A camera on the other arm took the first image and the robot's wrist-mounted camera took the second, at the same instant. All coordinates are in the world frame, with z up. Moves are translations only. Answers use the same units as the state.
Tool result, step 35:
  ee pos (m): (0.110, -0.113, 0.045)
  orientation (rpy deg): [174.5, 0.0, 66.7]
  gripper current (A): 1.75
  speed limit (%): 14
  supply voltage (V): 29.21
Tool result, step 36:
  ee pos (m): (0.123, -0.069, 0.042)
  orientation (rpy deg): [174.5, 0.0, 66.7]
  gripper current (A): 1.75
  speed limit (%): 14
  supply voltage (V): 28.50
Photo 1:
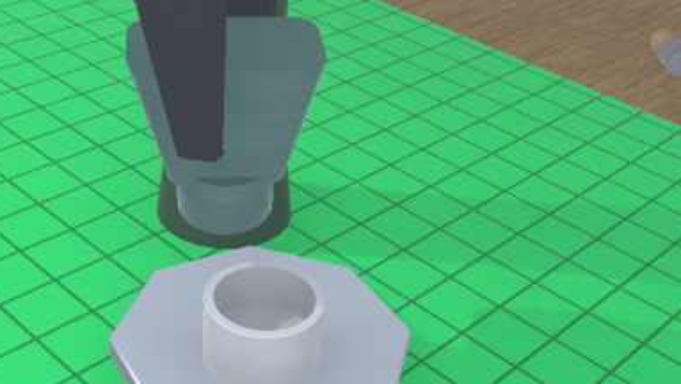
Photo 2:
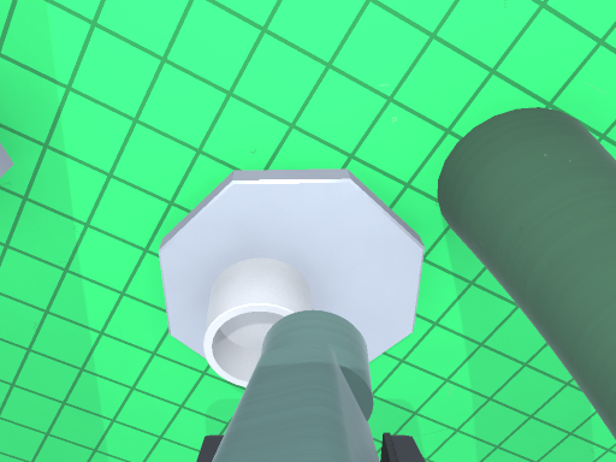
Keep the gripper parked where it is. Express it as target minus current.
(0.000, 0.000, 0.000)
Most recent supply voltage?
28.50 V
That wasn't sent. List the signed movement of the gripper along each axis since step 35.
(0.013, 0.044, -0.003)
